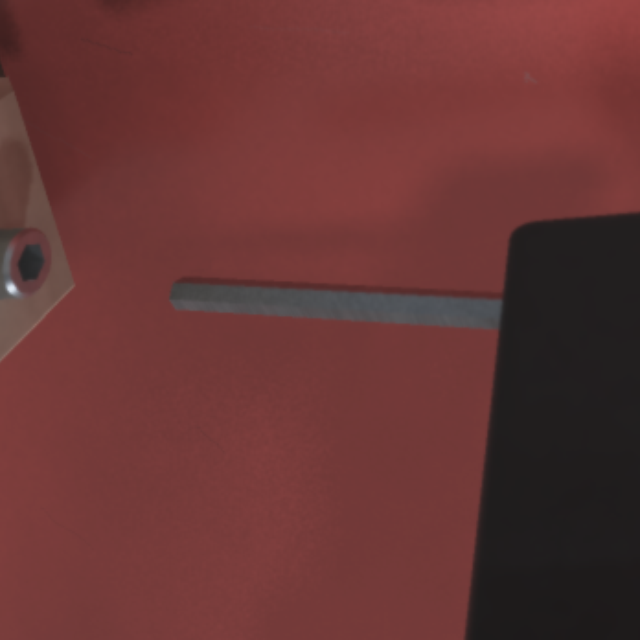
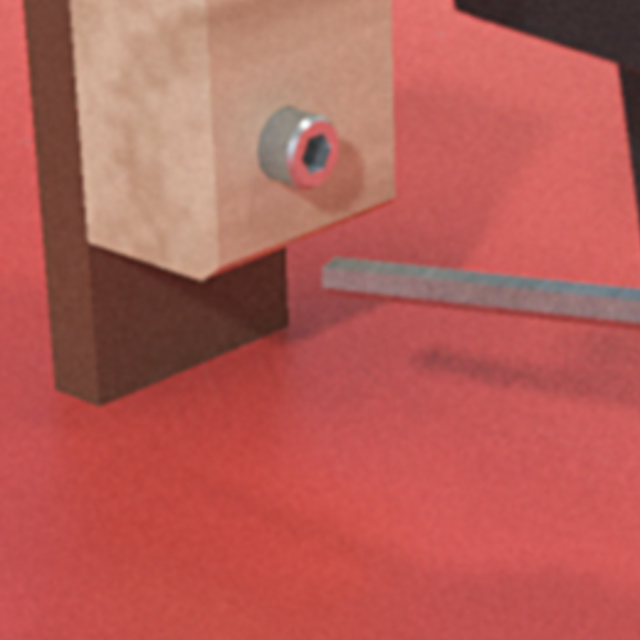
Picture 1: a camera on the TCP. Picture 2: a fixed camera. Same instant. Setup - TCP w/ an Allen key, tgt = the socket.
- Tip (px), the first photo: [178, 292]
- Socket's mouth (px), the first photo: [31, 262]
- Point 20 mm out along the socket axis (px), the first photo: [223, 251]
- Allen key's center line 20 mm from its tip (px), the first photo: [346, 302]
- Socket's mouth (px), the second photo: [316, 153]
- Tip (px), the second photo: [332, 276]
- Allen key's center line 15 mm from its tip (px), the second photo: [467, 290]
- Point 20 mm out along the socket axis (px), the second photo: [491, 204]
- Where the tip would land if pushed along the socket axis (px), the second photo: [250, 249]
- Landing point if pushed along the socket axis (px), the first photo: [93, 296]
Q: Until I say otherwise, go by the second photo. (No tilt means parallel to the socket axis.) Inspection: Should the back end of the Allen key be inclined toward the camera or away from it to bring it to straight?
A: The back end should be inclined 3.8° away from the camera.
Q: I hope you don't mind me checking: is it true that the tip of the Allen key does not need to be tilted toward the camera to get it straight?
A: No
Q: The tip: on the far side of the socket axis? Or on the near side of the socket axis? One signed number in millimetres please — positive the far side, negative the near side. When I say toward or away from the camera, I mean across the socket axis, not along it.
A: -4.7
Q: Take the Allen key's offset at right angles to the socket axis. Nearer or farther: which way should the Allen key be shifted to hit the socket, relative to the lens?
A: Farther
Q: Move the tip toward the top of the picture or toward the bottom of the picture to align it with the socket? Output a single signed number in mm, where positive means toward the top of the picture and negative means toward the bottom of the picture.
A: 9.6
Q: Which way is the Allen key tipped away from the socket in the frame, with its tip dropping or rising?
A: dropping
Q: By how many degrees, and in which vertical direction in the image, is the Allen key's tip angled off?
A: 8.7° down
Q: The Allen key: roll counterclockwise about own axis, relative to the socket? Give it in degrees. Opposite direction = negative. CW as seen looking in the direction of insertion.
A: 17.0
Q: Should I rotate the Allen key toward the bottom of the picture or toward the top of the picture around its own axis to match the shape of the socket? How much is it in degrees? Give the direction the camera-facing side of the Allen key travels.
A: 17.0° up
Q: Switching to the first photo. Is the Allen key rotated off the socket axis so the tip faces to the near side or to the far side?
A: Far side
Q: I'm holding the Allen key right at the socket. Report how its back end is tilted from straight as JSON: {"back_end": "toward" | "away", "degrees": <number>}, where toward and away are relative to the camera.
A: {"back_end": "toward", "degrees": 8.2}
